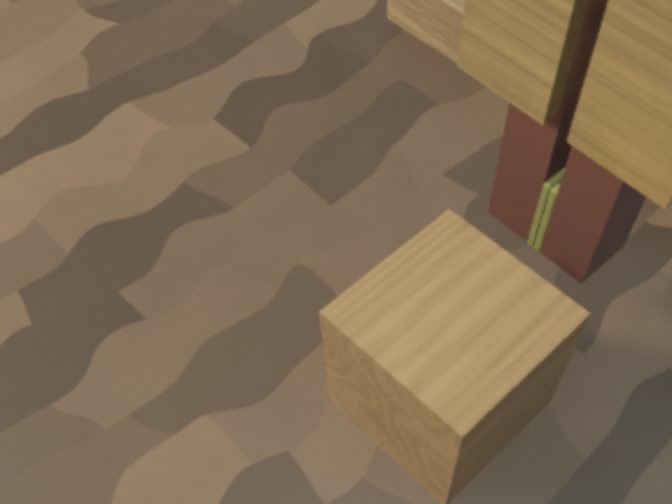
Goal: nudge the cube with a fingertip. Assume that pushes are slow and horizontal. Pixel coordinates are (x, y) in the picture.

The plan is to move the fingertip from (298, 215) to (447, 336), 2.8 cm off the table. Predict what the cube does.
It slides along with almost no turn.
